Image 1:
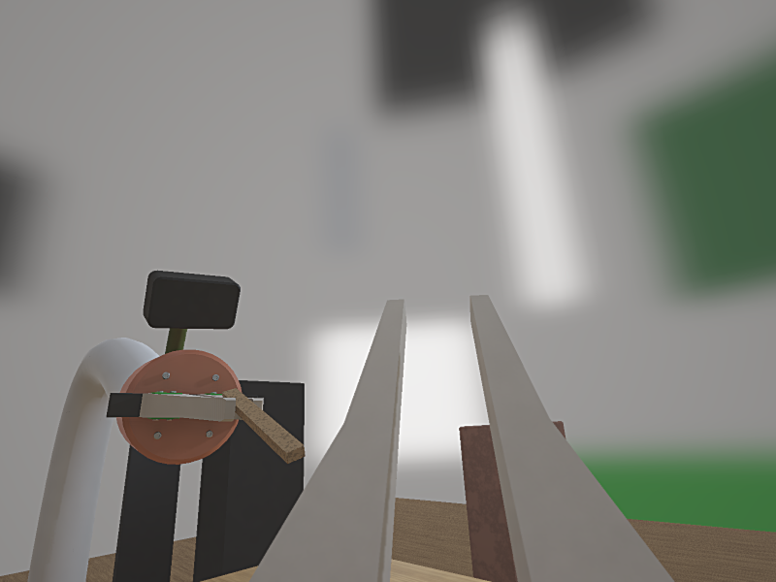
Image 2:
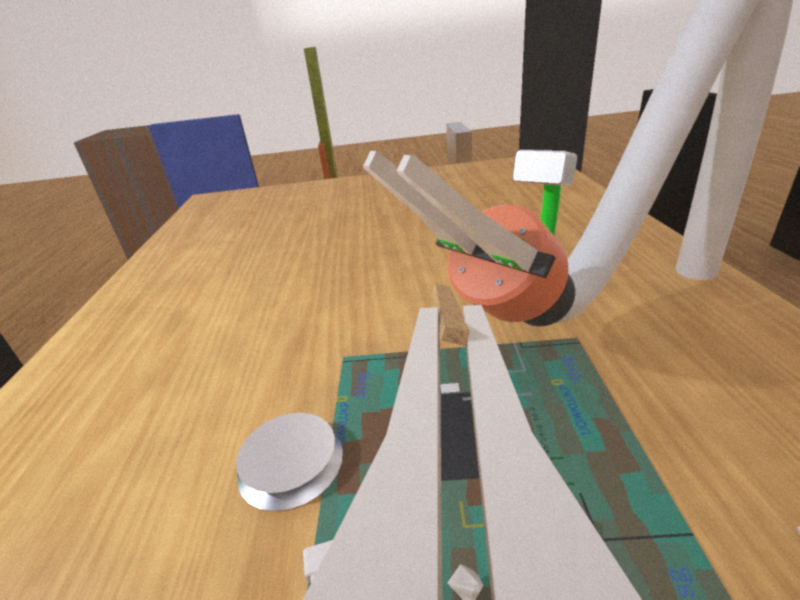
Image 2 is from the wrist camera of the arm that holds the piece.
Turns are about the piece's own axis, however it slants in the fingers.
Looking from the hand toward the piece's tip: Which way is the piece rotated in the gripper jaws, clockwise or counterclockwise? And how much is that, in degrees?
18.0° clockwise
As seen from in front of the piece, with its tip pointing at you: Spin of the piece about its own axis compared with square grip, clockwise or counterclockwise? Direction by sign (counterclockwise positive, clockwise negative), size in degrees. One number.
18.0
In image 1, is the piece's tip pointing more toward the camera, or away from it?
toward
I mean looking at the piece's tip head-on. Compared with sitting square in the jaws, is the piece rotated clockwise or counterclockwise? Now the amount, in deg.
18.0° counterclockwise
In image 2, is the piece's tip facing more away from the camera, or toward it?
away
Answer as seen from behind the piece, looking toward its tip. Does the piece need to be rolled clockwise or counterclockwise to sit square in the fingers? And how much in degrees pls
18.0° counterclockwise
